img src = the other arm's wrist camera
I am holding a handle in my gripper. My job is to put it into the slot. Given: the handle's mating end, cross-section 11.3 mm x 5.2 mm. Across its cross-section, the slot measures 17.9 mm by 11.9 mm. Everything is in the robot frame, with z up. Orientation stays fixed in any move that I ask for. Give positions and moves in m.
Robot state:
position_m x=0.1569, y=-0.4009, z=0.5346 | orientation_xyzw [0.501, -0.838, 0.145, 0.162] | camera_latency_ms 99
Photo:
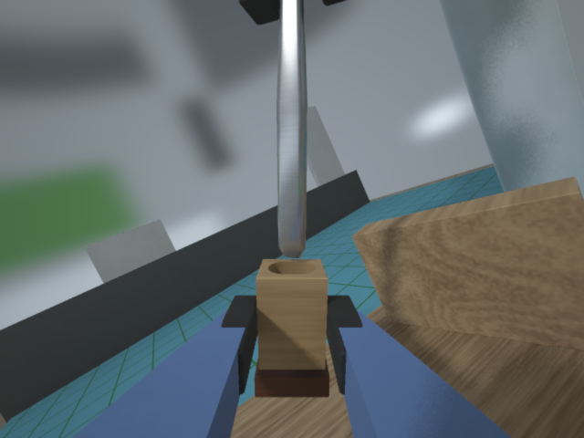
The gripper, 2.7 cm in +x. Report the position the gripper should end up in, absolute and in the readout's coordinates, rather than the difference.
x=0.1839, y=-0.4009, z=0.5346

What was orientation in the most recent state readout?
[0.501, -0.838, 0.145, 0.162]
